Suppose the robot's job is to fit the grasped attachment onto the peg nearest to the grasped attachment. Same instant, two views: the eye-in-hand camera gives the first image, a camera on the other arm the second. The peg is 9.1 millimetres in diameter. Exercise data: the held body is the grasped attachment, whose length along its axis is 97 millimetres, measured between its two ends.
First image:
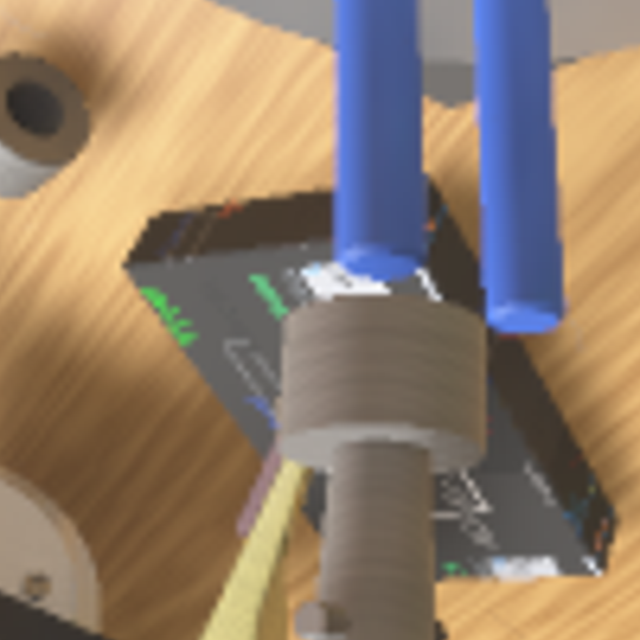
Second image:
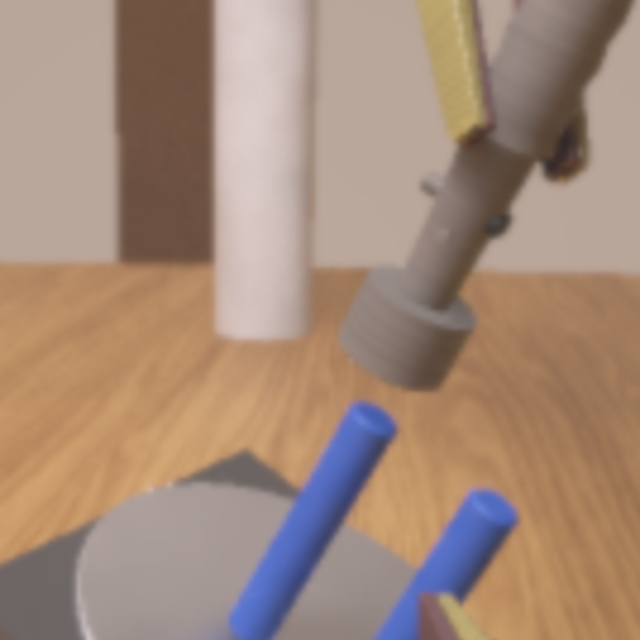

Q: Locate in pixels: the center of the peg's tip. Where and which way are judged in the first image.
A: x=381, y=267

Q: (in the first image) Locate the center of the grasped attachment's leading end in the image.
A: x=386, y=325

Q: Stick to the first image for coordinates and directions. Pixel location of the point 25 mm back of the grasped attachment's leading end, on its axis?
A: x=376, y=581

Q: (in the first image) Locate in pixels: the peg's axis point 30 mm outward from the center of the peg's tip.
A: x=387, y=558

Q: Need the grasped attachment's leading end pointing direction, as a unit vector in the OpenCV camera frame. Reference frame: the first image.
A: [-0.01, -0.95, 0.32]

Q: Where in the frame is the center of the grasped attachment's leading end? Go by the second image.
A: x=390, y=359

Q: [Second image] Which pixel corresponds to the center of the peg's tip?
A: x=376, y=415

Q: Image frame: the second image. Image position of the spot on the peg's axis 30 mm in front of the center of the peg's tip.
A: x=464, y=265

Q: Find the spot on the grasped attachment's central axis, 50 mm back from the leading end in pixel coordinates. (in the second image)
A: x=530, y=90

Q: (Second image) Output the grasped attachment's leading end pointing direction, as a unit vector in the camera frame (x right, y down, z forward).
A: [-0.38, 0.83, 0.41]

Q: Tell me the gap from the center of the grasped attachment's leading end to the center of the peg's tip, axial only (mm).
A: 8.2 mm

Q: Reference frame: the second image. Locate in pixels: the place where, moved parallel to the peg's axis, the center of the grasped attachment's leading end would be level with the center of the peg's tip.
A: x=367, y=397

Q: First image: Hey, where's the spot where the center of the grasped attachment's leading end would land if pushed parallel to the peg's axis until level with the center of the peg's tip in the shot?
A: x=385, y=247

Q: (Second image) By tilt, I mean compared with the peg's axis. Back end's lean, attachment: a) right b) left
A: b

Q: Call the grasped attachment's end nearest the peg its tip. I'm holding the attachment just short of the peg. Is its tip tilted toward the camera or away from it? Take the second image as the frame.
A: Away from the camera.

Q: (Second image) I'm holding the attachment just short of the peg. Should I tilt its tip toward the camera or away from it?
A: Toward the camera.

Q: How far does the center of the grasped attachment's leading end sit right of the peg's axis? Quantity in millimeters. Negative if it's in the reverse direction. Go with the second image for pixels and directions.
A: -2.8

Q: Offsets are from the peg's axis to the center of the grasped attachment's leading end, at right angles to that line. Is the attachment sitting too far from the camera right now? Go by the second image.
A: Yes

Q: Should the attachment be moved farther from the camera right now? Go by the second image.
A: No
